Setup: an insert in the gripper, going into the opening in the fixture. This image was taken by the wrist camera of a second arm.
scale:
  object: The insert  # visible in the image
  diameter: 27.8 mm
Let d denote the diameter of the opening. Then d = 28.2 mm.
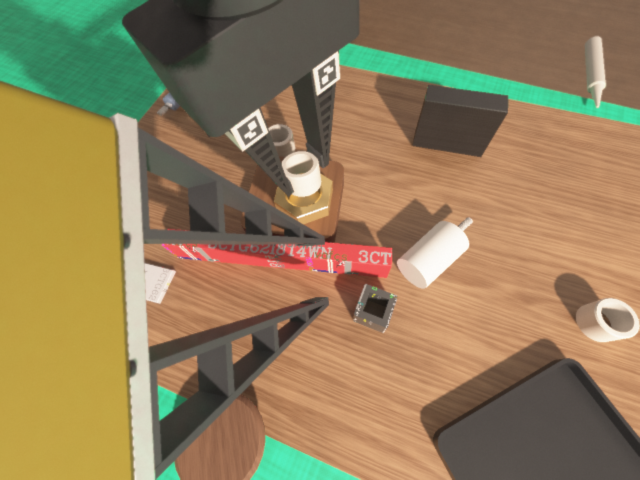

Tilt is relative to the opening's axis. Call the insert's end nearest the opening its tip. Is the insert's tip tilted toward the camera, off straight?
Yes.
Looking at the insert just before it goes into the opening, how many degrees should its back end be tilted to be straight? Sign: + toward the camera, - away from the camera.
+6°
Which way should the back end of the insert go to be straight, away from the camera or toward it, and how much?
Toward the camera, 6 degrees.
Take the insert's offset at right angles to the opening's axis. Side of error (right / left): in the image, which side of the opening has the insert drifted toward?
Right
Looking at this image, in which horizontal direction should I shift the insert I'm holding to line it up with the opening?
To the left.
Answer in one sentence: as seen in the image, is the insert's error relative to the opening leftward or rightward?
Its error is rightward.
